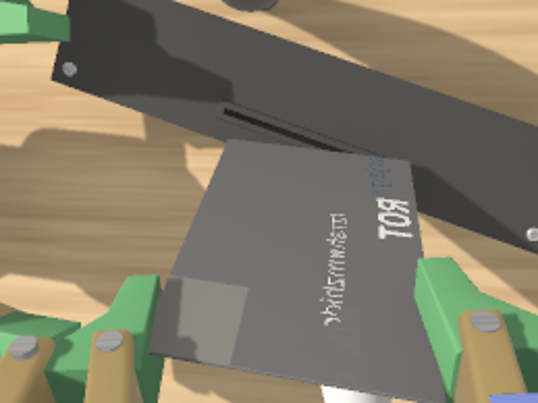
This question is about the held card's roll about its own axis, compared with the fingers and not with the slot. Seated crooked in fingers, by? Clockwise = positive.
+8°
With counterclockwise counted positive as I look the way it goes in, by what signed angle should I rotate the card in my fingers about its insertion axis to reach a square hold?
8°
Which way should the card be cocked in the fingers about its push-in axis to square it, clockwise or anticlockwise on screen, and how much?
anticlockwise, 8°
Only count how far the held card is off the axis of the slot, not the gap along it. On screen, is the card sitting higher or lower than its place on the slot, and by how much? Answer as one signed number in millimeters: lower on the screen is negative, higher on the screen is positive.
-2.5 mm
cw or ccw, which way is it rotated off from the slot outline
ccw
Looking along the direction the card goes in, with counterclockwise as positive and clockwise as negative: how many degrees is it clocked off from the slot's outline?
13°
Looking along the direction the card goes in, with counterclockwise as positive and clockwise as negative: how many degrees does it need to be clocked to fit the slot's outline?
-13°
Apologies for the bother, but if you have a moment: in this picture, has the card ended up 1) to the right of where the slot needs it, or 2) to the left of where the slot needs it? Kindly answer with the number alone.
1
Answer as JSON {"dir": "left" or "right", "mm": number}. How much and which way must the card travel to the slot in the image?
{"dir": "left", "mm": 2.4}
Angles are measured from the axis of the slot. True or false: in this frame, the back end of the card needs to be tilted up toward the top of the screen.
True
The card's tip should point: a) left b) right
a
